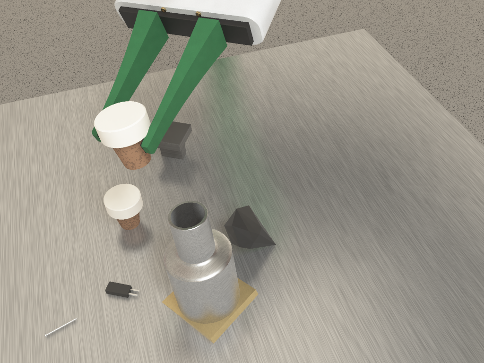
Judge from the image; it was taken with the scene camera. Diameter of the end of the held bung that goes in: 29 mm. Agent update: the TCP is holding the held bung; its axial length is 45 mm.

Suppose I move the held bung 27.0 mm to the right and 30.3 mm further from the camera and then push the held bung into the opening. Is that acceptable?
No. That move goes the wrong way. Tilt the held bung's rear end 3° to the right and 2° nearer to the camera, pivoting on its tip. Shift the held bung 27.0 mm to the right and 30.3 mm nearer to the camera. Then slide it straight in.
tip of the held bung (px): [137, 160]
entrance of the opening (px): [187, 214]
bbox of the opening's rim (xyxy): [170, 202, 204, 227]
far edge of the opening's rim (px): [183, 203]
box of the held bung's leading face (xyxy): [124, 152, 150, 169]
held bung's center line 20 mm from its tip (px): [129, 141]
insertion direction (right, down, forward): [0.10, 0.73, 0.68]
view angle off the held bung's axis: 55°
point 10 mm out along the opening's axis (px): [185, 206]
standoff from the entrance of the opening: 46.3 mm
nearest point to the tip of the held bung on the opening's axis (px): [177, 174]
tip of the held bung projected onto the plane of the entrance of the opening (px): [150, 200]
